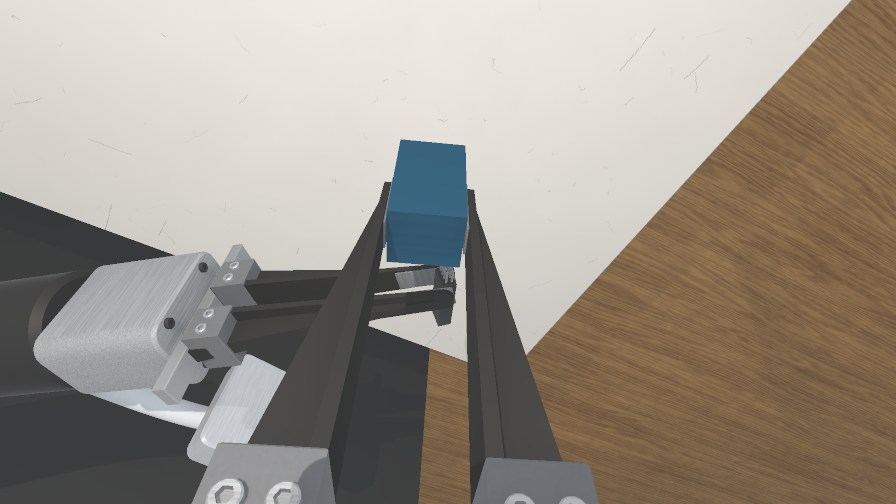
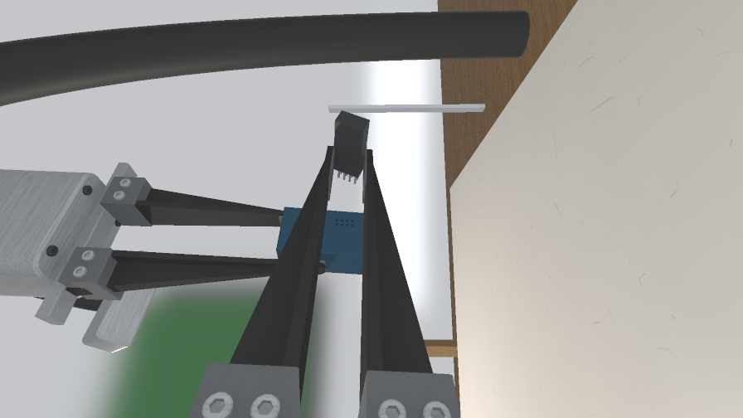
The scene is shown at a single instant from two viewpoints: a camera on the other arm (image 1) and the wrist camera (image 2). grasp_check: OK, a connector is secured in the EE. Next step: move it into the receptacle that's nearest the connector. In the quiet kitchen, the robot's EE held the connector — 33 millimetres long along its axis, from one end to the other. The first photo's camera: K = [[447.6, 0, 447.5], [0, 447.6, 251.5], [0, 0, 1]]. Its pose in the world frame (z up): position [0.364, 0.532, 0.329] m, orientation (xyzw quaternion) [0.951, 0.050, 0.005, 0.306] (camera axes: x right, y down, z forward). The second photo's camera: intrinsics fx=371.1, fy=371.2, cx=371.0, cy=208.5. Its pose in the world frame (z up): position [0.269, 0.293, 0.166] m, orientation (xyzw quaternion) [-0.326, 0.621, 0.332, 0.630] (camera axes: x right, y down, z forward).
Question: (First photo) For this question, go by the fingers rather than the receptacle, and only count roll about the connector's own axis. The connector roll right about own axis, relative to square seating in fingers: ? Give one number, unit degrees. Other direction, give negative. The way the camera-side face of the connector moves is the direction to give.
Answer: 20
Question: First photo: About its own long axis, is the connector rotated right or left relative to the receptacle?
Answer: Right
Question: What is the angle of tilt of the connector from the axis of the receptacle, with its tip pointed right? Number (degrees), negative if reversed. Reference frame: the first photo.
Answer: 0
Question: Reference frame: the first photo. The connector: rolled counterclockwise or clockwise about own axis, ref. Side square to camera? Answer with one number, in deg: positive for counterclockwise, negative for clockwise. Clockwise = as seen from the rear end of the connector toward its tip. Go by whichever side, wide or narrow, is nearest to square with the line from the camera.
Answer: -24
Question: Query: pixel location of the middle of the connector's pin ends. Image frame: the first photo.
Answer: (447, 265)
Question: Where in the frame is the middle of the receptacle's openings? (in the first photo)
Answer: (440, 211)
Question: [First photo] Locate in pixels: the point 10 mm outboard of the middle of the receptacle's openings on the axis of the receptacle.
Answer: (438, 231)
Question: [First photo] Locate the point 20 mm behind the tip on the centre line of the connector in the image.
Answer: (443, 297)
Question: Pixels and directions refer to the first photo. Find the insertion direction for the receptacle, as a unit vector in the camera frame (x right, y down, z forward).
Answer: [0.10, -0.74, -0.67]
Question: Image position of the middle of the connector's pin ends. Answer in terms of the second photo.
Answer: (347, 178)
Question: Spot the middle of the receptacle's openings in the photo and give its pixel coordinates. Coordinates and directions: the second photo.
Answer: (344, 222)
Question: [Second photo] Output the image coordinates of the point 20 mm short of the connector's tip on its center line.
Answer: (350, 145)
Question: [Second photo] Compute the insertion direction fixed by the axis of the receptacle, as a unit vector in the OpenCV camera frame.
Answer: [-0.10, 0.56, 0.82]
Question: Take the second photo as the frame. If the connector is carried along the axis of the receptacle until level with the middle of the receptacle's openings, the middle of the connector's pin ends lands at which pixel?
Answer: (345, 213)
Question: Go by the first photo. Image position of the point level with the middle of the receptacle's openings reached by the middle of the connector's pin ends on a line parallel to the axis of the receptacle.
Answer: (454, 213)
